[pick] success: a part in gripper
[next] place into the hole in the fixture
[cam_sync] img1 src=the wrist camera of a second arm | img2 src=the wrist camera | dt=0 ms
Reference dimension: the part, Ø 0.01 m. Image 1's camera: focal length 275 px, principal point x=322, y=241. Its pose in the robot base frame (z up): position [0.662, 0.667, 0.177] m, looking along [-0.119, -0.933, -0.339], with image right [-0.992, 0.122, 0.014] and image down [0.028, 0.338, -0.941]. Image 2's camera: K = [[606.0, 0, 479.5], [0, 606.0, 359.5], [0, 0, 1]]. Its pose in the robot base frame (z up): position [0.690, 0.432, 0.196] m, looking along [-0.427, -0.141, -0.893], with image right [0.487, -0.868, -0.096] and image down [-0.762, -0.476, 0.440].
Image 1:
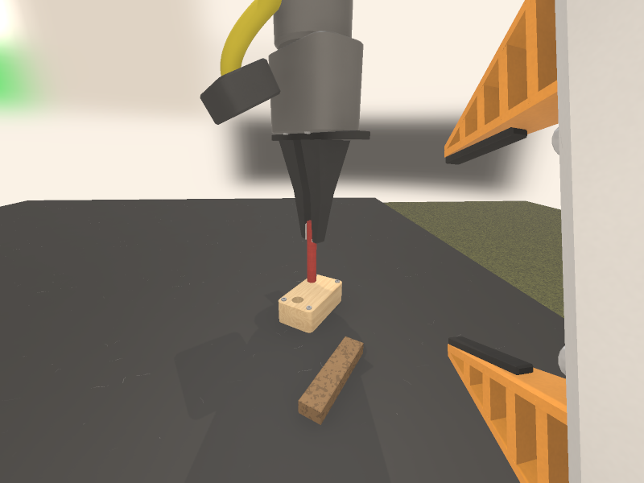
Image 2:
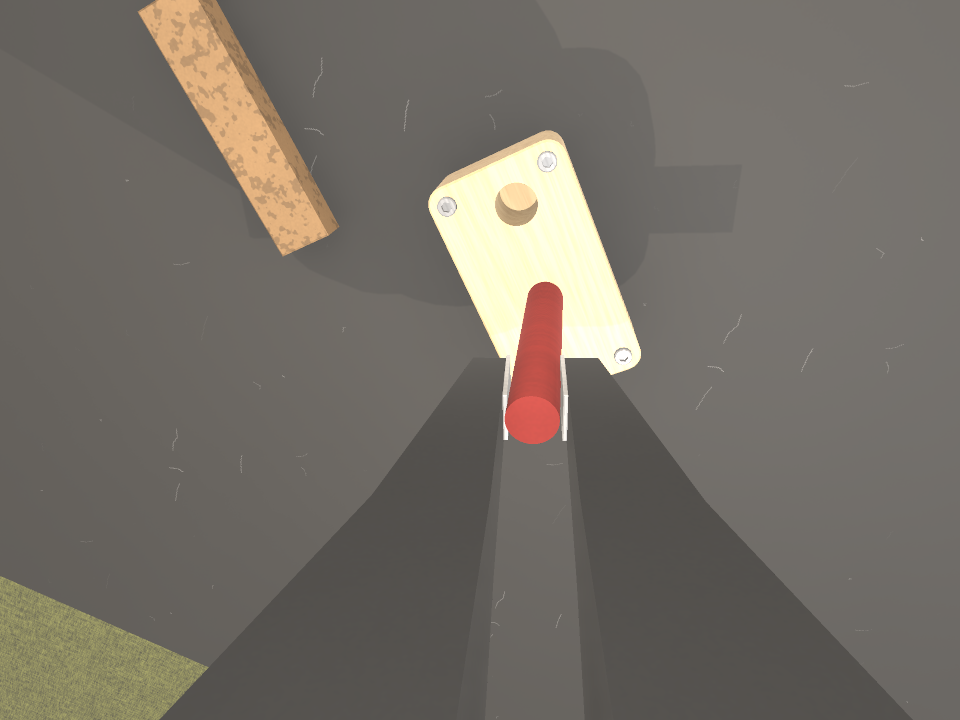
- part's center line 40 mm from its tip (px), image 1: x=311, y=246
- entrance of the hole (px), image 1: x=297, y=299
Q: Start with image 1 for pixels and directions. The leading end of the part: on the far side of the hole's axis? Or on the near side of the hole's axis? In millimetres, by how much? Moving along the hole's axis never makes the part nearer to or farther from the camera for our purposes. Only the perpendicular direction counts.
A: far side, 20.4 mm
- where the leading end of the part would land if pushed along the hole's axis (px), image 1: x=311, y=289
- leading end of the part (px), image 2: x=545, y=298
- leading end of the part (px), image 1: x=311, y=280
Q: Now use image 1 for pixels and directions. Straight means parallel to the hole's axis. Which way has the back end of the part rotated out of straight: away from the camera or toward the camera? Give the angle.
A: Toward the camera, 2°
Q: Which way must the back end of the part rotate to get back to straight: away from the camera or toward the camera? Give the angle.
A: Away from the camera, 2°
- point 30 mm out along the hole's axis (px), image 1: x=297, y=273
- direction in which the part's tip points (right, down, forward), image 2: [0.13, -0.42, 0.90]
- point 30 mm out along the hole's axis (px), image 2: x=510, y=231
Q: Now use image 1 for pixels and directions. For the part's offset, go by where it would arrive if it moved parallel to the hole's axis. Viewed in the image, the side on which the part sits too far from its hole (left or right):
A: Right
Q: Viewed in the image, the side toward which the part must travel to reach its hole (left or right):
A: Left
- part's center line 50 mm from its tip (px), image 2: x=536, y=378
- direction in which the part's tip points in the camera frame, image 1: [-0.02, 0.93, 0.38]
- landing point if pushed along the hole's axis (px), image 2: x=545, y=285
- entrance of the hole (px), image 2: x=516, y=204
